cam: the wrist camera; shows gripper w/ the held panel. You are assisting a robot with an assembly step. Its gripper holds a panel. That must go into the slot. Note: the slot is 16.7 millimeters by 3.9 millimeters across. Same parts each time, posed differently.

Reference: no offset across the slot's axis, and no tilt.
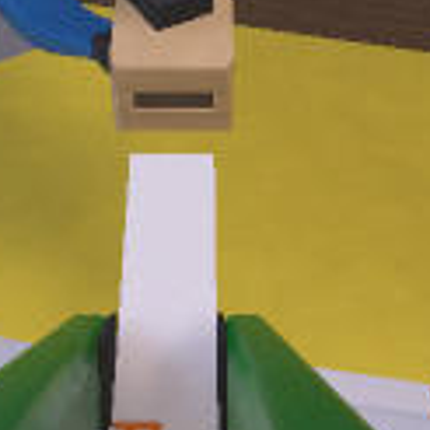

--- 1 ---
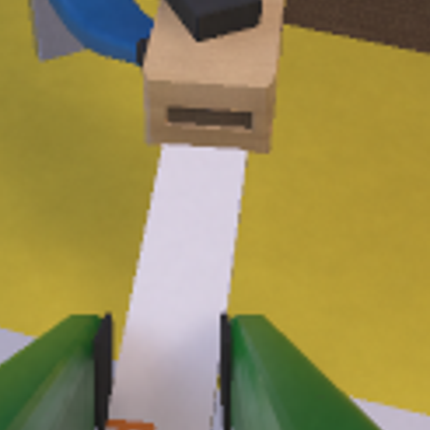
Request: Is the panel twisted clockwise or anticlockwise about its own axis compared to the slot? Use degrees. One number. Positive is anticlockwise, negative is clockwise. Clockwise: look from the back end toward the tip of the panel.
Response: 0

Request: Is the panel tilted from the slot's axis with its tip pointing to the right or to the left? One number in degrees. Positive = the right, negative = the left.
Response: 0

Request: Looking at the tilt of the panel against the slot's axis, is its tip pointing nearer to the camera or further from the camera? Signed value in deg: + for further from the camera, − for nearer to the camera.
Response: -2

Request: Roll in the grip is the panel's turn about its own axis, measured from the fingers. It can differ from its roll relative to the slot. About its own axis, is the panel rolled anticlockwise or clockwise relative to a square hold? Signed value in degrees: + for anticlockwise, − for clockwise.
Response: 0

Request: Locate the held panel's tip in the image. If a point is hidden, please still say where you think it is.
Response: [204, 153]

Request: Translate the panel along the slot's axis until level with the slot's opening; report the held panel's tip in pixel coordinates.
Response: [207, 136]

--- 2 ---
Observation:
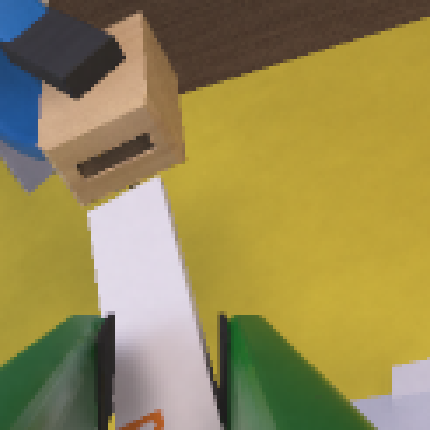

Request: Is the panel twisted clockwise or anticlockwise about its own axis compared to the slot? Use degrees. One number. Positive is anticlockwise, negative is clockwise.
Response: -1

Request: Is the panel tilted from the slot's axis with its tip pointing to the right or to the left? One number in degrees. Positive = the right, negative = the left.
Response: -5

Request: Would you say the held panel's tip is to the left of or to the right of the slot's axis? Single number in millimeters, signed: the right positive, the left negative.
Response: 2.2

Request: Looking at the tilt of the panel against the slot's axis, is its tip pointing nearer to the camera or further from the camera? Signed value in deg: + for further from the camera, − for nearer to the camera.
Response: 6

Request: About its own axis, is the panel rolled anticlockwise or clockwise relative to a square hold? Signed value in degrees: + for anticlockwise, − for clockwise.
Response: 25

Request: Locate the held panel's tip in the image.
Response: [127, 200]

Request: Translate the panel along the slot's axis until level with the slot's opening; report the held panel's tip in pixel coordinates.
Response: [126, 174]

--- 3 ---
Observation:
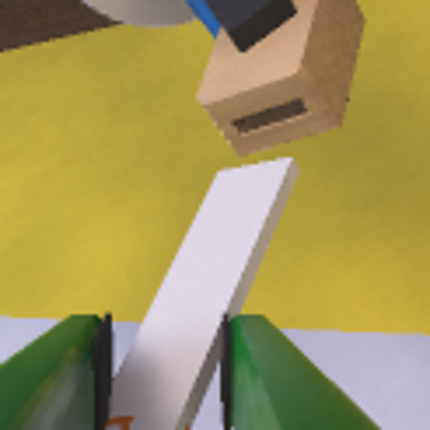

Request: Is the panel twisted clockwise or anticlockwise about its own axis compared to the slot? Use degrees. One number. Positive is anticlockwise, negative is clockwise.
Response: -5

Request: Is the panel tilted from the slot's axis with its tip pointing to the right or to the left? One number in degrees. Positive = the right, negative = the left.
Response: 6

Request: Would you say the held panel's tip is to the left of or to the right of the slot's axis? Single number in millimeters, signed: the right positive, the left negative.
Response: 0.8

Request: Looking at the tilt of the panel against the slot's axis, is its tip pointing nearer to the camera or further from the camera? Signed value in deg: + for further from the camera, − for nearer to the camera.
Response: 6

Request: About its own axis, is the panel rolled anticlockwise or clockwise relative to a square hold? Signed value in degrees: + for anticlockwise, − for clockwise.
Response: 26

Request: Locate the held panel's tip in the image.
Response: [258, 170]

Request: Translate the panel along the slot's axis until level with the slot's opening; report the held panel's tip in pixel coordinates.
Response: [275, 109]

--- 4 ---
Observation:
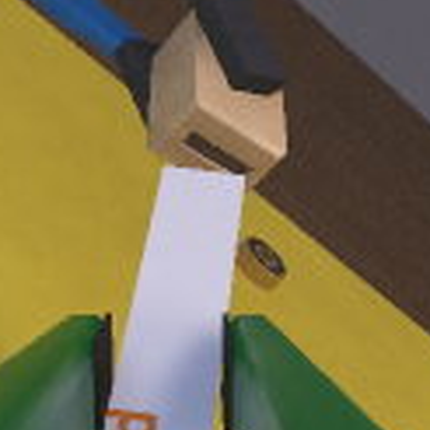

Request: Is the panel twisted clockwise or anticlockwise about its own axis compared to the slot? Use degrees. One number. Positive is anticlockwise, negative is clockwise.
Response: 33

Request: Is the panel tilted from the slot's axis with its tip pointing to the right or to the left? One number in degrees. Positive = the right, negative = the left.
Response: 6

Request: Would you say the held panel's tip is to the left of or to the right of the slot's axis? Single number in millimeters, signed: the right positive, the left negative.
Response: -2.8

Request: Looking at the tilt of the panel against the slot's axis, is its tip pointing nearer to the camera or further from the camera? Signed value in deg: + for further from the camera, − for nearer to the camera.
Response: 5

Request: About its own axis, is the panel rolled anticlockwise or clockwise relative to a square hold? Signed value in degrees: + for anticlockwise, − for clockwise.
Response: -4

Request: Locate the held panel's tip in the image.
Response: [204, 177]

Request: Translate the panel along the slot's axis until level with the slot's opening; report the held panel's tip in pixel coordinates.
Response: [203, 118]

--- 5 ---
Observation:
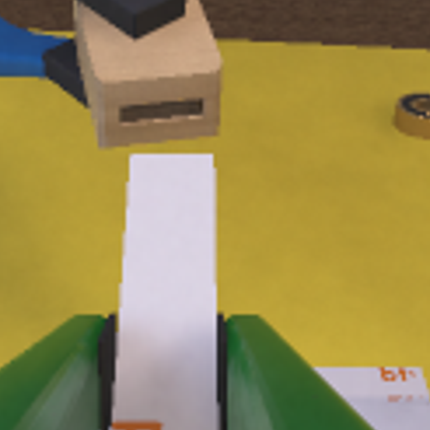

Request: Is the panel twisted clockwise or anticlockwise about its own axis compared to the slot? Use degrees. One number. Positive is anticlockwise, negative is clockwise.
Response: 2

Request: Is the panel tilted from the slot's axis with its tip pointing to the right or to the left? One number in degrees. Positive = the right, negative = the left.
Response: 12

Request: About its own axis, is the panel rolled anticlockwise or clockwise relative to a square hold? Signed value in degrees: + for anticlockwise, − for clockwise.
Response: 0

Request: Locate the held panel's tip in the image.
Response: [172, 160]

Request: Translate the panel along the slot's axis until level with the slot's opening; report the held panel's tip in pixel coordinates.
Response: [163, 129]

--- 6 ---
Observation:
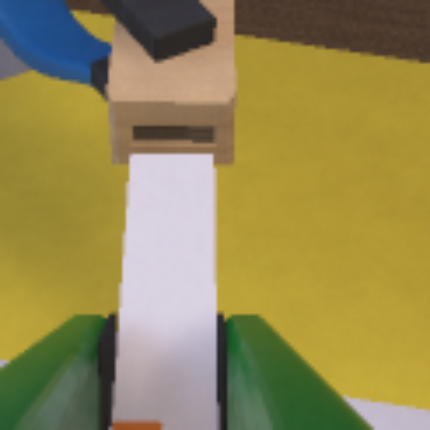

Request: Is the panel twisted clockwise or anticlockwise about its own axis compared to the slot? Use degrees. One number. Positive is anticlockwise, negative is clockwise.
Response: 0

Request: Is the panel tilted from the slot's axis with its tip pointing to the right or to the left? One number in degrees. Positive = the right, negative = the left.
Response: -1

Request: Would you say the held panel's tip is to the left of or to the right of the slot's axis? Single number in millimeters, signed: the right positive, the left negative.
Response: 0.0

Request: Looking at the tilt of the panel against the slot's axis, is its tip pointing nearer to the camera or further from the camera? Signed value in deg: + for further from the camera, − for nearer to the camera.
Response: 0

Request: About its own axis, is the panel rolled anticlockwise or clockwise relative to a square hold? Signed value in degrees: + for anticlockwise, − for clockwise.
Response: 0

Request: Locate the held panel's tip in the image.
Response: [172, 160]

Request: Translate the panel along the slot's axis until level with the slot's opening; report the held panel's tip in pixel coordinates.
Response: [173, 135]
